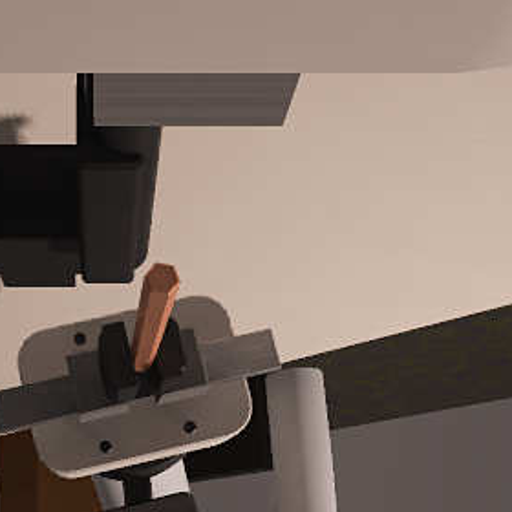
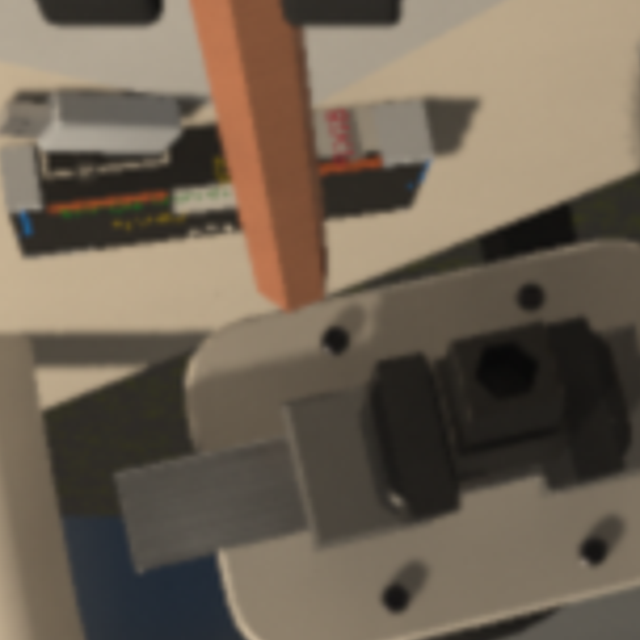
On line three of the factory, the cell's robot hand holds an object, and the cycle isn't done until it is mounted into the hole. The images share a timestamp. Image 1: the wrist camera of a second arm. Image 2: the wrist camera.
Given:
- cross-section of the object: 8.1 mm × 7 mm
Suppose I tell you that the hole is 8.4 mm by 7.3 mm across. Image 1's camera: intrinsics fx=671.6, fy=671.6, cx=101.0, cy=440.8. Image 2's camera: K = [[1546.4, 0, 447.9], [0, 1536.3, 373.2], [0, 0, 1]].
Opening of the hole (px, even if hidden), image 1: (41, 257)
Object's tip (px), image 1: (162, 278)
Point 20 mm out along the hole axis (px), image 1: (50, 294)
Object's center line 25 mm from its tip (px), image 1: (153, 312)
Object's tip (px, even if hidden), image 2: (293, 279)
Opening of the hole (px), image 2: (507, 369)
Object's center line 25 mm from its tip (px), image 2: (276, 177)
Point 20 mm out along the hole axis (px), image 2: (519, 313)
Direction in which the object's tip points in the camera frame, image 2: [-0.03, 0.31, 0.95]
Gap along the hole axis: 28.4 mm
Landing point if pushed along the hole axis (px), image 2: (308, 364)
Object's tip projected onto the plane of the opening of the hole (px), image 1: (177, 221)
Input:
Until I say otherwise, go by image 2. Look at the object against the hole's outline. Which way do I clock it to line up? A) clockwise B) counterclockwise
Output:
A
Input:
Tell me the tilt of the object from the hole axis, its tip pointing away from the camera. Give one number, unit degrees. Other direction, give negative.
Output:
0
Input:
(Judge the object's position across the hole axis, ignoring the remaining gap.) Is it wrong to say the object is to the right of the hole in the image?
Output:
Yes
